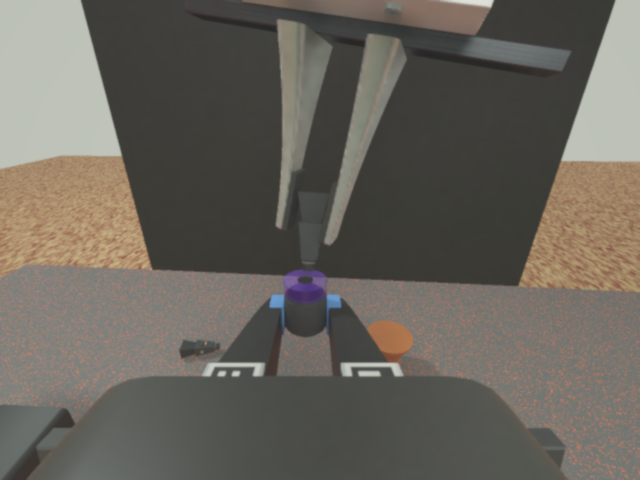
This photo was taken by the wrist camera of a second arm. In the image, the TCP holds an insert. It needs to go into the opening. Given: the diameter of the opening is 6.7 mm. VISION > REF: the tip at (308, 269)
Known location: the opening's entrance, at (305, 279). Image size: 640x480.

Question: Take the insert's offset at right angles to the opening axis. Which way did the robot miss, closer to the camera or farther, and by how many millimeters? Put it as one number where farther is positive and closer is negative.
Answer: +2 mm

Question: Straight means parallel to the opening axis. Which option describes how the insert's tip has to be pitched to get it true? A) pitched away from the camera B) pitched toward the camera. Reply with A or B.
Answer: A

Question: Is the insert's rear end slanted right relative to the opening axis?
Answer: yes

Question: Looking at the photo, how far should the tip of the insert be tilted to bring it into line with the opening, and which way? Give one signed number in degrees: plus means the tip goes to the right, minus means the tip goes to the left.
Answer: 4°

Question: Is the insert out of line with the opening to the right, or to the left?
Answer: right

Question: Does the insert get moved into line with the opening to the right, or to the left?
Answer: left
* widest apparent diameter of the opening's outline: 15 px
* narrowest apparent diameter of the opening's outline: 7 px
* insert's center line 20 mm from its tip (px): (311, 226)
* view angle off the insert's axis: 77°
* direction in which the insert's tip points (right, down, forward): [-0.07, 0.99, 0.10]
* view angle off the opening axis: 60°
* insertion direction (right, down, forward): [0.00, 0.93, 0.36]
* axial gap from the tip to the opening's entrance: 4 mm
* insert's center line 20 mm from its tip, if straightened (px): (308, 229)
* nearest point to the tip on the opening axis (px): (305, 272)
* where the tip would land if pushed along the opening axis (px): (308, 277)
